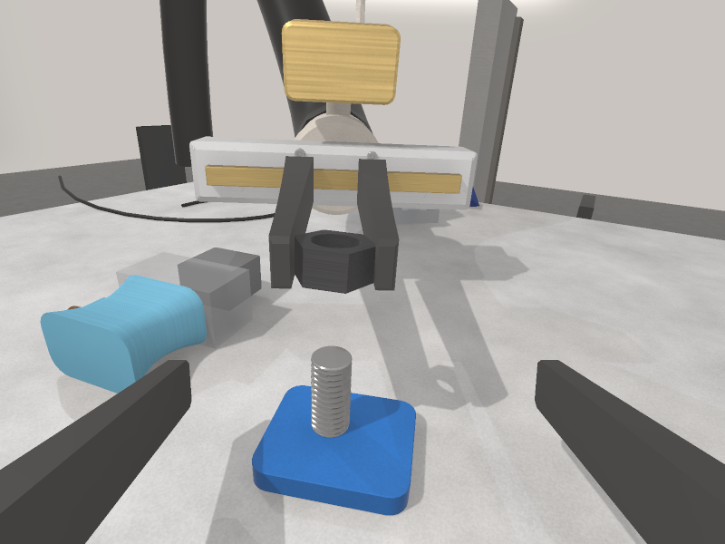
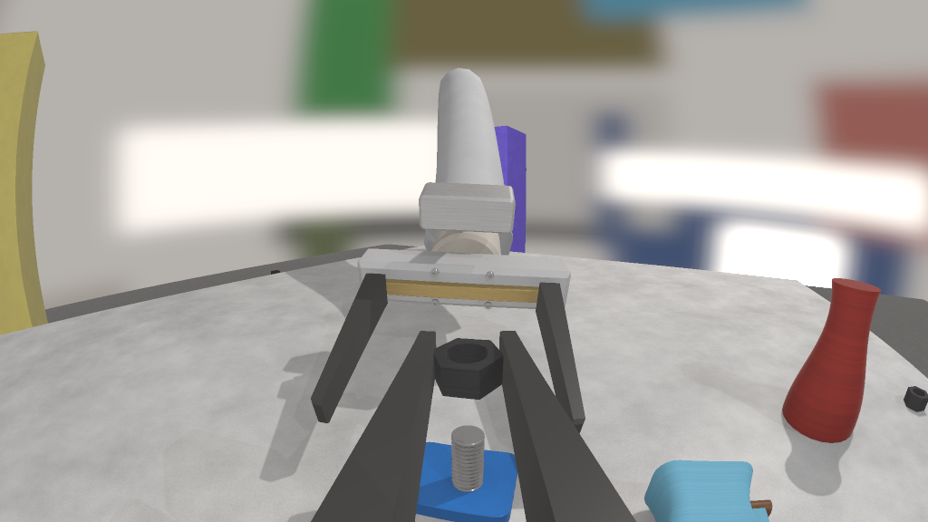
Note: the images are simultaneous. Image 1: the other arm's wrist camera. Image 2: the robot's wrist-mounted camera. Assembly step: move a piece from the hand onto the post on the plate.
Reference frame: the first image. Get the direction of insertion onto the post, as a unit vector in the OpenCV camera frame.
[-0.04, 0.91, 0.40]
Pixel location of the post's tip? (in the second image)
[467, 434]
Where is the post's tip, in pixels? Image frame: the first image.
[331, 356]
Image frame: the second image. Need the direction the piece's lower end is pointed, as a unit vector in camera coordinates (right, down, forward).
[0.04, 0.97, 0.23]
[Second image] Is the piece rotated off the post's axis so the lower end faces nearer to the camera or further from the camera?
Further
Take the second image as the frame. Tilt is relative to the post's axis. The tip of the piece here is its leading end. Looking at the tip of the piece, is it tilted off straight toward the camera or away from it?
Away
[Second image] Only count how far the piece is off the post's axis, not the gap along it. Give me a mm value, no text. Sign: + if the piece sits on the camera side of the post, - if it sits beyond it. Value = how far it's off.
2.4
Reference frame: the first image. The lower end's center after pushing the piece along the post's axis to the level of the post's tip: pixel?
[331, 351]
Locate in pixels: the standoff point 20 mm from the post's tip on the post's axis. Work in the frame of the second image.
[468, 386]
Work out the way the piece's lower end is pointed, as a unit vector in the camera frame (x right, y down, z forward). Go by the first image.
[-0.08, 0.93, 0.35]
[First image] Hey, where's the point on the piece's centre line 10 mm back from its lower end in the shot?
[335, 241]
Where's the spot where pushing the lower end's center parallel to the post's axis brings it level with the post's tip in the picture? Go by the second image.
[467, 438]
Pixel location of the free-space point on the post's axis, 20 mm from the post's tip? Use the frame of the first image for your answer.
[332, 292]
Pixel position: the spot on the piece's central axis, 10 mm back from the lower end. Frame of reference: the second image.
[467, 353]
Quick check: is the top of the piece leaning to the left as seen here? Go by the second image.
Yes.
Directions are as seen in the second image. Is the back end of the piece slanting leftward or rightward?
It slants leftward.
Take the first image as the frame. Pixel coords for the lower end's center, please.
[333, 277]
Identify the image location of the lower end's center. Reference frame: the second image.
[468, 381]
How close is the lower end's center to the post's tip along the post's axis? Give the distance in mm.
23.3 mm
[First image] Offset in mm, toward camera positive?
-2.4 mm
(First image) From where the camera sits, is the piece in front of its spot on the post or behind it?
behind
